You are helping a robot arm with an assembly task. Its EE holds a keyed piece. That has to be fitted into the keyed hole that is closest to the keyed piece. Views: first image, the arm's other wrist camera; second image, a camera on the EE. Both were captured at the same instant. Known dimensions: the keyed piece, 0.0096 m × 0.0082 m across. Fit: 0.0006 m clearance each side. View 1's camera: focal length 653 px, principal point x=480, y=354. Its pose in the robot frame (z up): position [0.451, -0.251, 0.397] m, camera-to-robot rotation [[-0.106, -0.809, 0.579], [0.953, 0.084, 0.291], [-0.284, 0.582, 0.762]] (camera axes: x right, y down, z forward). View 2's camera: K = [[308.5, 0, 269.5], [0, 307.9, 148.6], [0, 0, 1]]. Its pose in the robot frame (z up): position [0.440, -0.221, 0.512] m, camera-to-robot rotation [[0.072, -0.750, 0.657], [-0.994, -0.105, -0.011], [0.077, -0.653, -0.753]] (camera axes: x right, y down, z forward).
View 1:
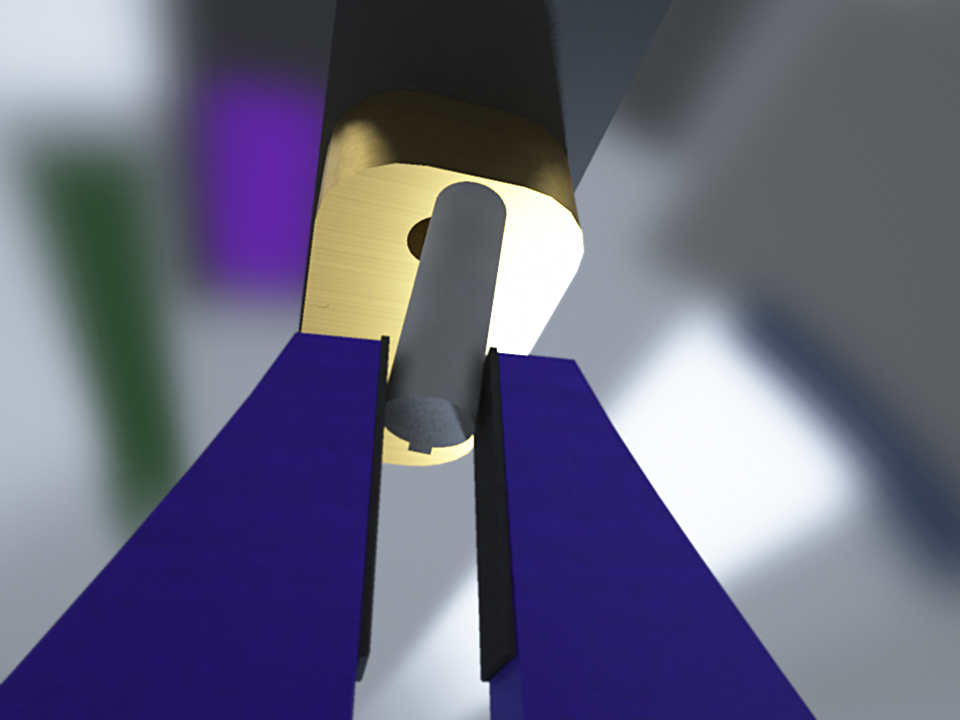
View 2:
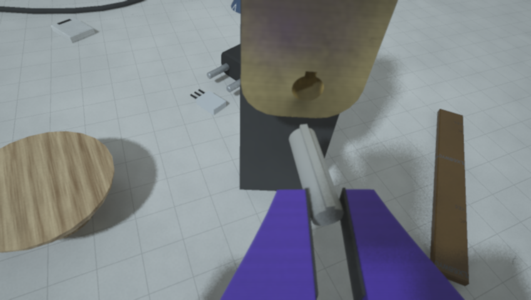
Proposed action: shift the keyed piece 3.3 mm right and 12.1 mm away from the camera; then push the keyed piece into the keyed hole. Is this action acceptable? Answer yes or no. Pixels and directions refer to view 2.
No. That move goes the wrong way. Tilt the keyed piece's tail end 9 deg left, pivoting on its tip. Turn it 5 deg clockwise, as seen from its tail end. Shift the keyed piece 3.3 mm right and 12.1 mm toward the camera. Then push it straight in.
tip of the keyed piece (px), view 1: x=470, y=211
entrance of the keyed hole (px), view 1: x=441, y=242
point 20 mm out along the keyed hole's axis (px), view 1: x=441, y=363
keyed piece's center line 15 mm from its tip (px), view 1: x=450, y=310
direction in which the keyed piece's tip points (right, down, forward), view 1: [0.12, -0.78, 0.62]
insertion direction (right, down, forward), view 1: [-0.03, -0.80, 0.60]
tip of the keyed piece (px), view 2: x=302, y=137
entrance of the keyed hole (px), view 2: x=307, y=88
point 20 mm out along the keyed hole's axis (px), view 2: x=314, y=138
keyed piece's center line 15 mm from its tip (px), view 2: x=314, y=175
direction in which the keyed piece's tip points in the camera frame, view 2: [-0.16, -0.74, 0.65]
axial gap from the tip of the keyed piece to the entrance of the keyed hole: 7.8 mm
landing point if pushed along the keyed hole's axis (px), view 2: x=300, y=119
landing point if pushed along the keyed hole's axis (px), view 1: x=469, y=167
